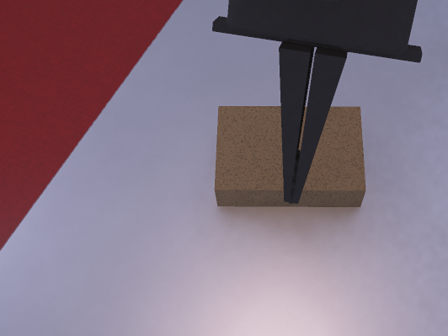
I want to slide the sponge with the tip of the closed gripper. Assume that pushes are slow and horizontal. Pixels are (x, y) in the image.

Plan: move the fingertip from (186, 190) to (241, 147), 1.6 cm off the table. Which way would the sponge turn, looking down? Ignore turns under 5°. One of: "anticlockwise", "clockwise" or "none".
clockwise
